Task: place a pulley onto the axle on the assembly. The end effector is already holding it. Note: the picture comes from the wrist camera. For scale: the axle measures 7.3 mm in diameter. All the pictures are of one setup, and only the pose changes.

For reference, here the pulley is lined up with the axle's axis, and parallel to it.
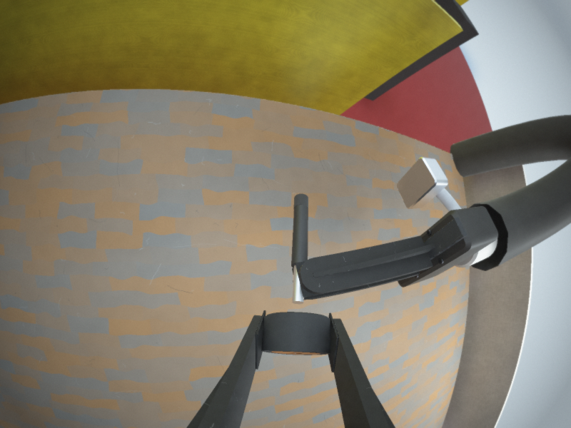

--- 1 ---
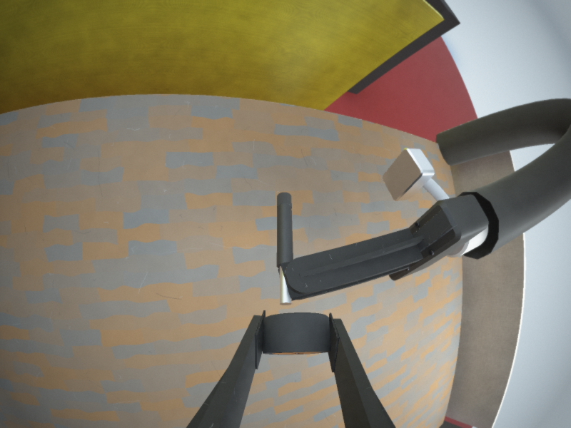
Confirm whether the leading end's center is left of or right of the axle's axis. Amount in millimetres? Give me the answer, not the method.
Right, 6 mm

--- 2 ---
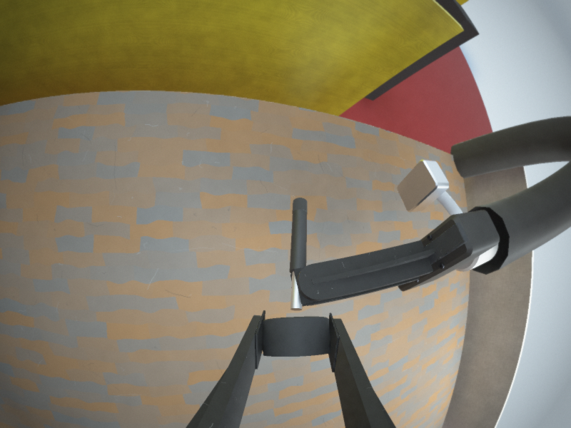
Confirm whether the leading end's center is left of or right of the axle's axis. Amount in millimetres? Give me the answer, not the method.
0 mm

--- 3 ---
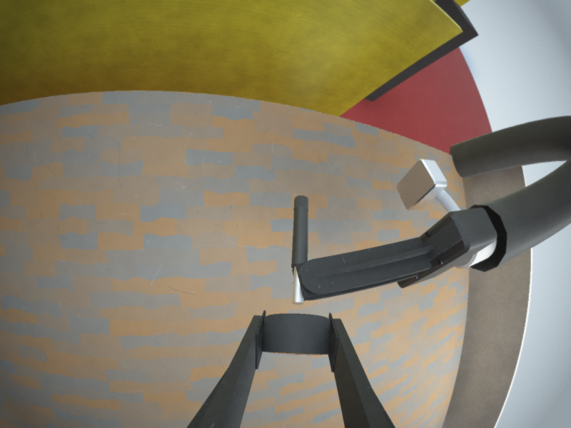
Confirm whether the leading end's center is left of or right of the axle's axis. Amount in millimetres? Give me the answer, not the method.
0 mm

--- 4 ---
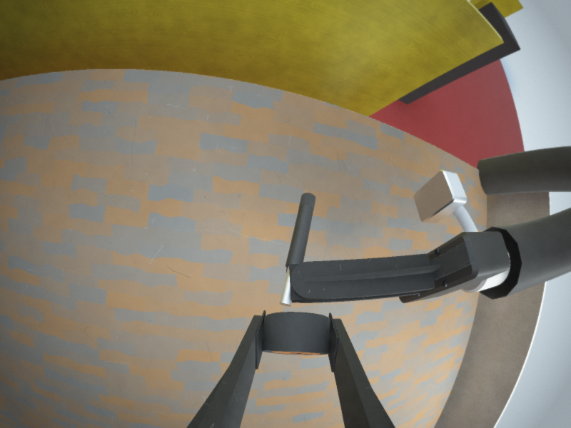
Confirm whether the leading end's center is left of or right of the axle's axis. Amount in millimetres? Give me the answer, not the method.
Right, 9 mm

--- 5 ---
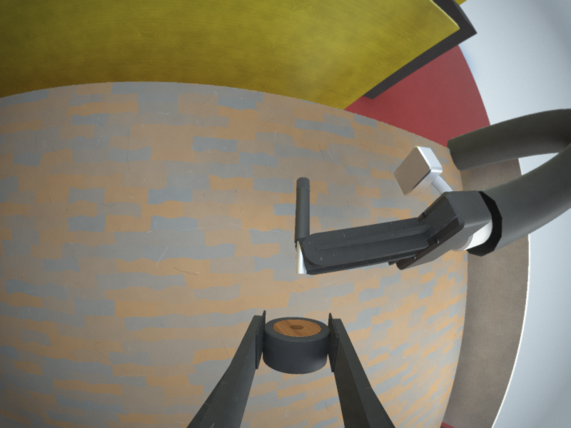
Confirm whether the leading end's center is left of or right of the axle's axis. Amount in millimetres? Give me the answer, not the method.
Left, 1 mm
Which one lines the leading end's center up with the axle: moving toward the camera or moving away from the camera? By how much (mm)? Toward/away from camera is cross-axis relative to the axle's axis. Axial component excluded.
Away, 2 mm

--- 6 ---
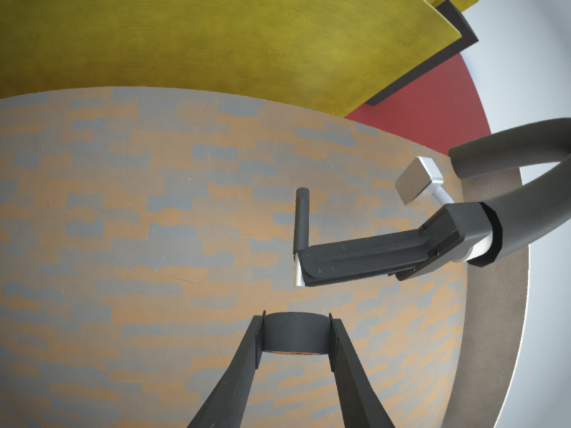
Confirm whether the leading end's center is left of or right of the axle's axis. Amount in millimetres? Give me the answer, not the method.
0 mm
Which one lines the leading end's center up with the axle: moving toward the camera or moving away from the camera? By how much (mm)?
Away, 2 mm

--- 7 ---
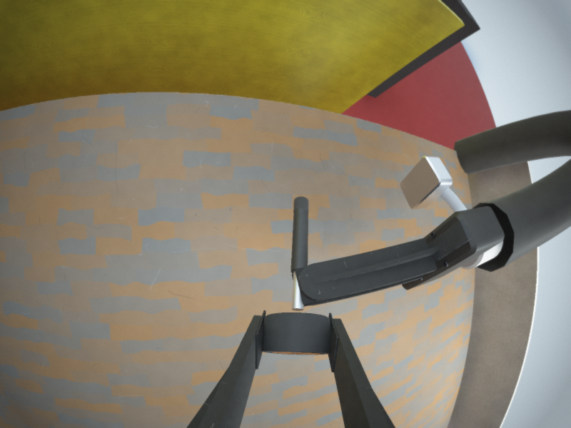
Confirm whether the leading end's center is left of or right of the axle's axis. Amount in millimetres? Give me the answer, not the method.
0 mm
